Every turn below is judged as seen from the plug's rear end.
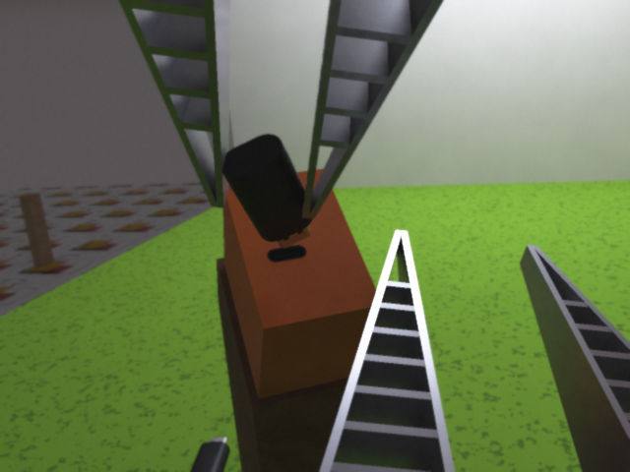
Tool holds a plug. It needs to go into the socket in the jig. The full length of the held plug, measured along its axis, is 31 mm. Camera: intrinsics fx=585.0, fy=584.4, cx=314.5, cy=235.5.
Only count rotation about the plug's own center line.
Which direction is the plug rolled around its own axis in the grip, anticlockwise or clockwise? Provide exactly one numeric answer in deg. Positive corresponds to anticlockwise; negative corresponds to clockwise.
26
